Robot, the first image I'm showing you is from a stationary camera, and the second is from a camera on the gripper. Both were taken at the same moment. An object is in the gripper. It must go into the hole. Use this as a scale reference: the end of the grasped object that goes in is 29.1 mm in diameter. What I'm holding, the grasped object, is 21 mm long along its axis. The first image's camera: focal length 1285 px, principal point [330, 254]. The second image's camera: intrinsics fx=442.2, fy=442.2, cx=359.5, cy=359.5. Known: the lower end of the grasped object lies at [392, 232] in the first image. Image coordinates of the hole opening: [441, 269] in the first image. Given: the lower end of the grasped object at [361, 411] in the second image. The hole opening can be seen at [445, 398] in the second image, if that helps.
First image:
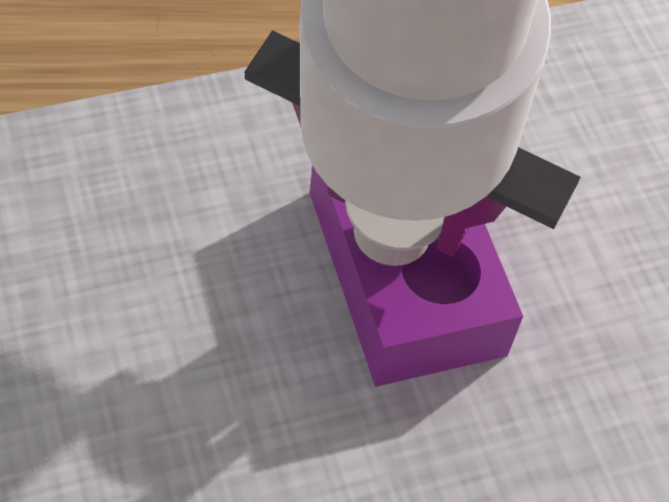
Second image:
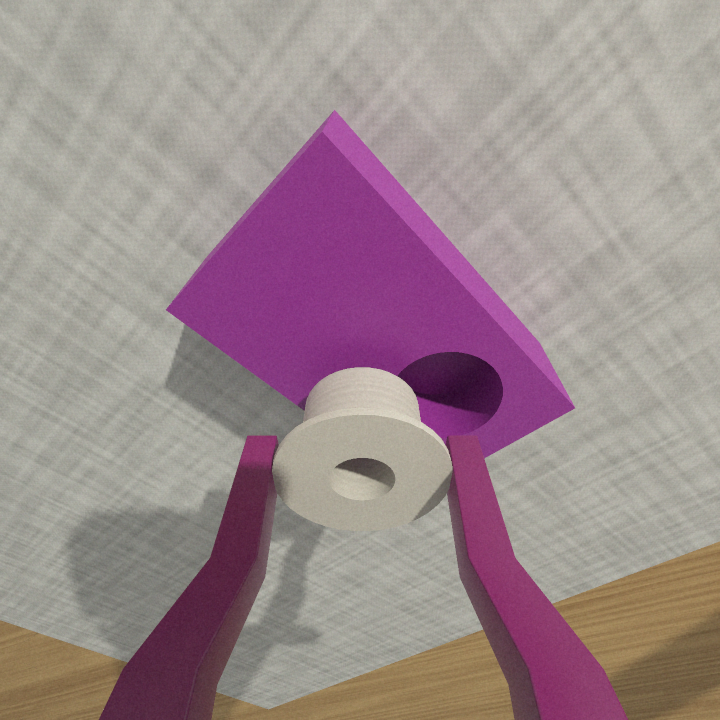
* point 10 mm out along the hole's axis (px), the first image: [445, 255]
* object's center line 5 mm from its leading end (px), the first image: [393, 225]
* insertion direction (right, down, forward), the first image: [-0.07, 0.53, 0.84]
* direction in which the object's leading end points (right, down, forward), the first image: [-0.09, 0.51, 0.85]
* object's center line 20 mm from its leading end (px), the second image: [362, 474]
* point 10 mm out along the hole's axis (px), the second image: [450, 424]
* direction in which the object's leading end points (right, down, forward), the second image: [0.00, -0.60, 0.80]
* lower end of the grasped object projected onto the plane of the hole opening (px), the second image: [362, 394]
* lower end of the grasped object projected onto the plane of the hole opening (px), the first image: [390, 242]

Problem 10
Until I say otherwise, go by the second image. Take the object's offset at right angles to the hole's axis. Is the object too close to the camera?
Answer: Yes.

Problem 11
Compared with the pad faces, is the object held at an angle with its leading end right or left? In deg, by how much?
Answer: 0°

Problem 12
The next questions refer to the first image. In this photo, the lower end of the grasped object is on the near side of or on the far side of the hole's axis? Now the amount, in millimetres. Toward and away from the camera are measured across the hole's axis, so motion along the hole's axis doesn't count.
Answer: far side, 6.7 mm

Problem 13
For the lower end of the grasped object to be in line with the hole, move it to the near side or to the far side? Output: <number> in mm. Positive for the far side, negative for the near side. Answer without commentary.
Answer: -6.7

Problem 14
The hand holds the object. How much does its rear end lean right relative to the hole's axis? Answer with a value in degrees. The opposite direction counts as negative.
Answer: 1
